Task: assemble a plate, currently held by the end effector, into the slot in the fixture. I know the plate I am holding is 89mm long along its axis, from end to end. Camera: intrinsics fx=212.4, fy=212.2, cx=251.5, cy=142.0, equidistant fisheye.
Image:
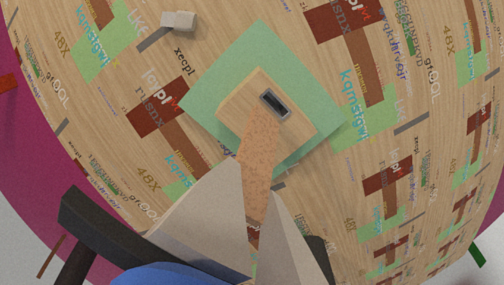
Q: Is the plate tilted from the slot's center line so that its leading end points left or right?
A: right

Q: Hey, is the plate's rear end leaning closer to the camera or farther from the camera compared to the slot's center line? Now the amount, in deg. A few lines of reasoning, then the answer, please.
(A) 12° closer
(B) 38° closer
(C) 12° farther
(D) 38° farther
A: Leading end at (265, 116)
50 mm back along its center line: (255, 162)
If it were straight, that would be at (270, 145)
The difference has a component of 15.0 px farther from the camera
At about 1.42 px/mm, that's 15.0 / 1.42 = 10.6 mm
Its rear end leans asin(10.6 / 50) = 12° that way, so its leading end points closer to the camera
Answer: C

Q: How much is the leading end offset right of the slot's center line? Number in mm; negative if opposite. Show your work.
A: Leading end at (265, 116), slot at (275, 104)
Gap along the axis ≈ 17.0 mm
Pushed straight in, it lands at (264, 109)
Its miss has a component of 12.1 px left
Scale that way ≈ 1.14 px/mm
Offset = 12.1 / 1.14 = 10.6 mm
Answer: -10.6
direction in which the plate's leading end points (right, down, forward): [0.18, -0.67, 0.72]
